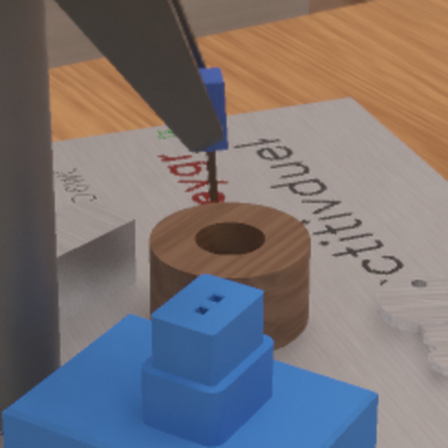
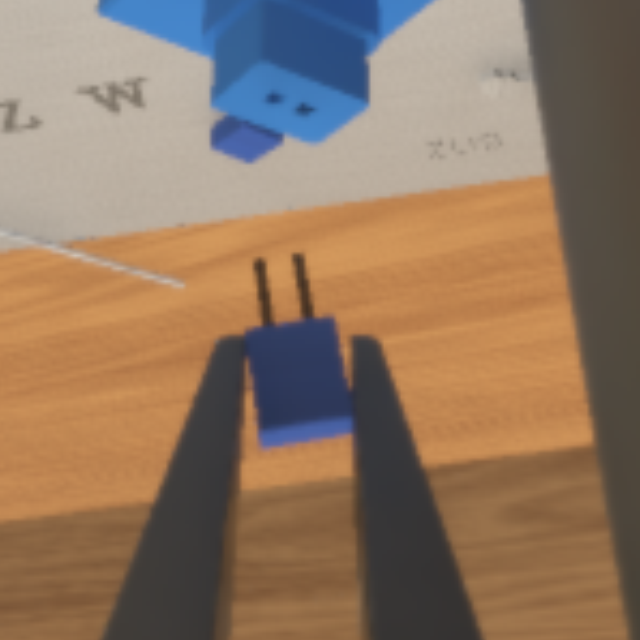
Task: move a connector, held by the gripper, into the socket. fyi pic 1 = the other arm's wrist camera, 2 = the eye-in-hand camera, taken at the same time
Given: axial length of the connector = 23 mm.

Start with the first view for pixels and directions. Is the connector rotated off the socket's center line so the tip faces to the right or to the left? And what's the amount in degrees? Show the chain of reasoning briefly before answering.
Tip at [213, 196]
20 mm back along its center line: [206, 90]
If it were straight, that would be at [213, 95]
The difference has a component of 6.7 px to the left
At about 5.6 px/mm, that's 6.7 / 5.6 = 1.2 mm
Its rear end leans asin(1.2 / 20) = 3° that way, so its tip points to the right
Answer: Right, 3 degrees

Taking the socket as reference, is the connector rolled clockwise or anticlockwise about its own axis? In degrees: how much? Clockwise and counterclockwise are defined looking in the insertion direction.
Anticlockwise, 35 degrees

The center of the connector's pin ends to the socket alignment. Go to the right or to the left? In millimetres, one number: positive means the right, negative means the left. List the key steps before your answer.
Tip at [213, 196], socket at [208, 303]
Gap along the axis ≈ 23.2 mm
Pushed straight in, it lands at [213, 306]
Its miss has a component of 4.9 px to the right
Scale that way ≈ 5.31 px/mm
Offset = 4.9 / 5.31 = 0.9 mm
Answer: -0.9

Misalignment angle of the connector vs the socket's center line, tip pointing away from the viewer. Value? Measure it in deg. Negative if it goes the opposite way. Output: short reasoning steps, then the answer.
If it were straight, the connector would be seen about 63° from end-on
It's seen about 73° from end-on
Its rear end leans 73 - 63 = 10° away from the viewer, so its tip points toward the viewer
Answer: -10
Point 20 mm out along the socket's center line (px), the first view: [208, 208]
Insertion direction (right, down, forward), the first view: [-0.02, 0.92, 0.39]
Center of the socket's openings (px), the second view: [290, 105]
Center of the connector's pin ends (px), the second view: [278, 258]
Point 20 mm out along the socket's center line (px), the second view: [288, 233]
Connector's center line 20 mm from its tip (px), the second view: [302, 409]
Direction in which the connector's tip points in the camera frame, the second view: [-0.16, -0.76, 0.62]
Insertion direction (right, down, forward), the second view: [0.00, -0.81, 0.59]
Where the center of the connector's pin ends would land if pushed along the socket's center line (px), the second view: [280, 108]

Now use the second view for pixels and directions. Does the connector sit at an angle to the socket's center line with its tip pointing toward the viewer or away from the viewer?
Away

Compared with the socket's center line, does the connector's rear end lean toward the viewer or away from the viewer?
Toward
